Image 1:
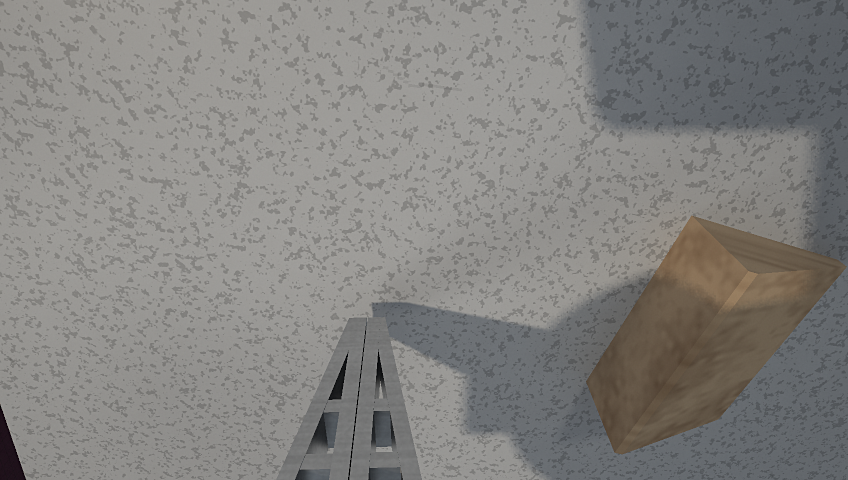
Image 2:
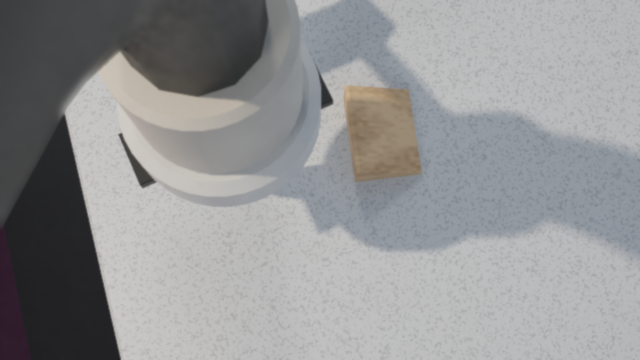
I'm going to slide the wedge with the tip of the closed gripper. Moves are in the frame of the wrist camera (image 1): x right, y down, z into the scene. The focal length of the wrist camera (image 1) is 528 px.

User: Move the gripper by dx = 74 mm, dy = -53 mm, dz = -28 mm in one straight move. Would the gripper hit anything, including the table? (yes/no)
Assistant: no

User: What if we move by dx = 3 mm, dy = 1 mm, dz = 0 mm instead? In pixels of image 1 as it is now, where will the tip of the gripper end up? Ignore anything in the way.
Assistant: (381, 336)
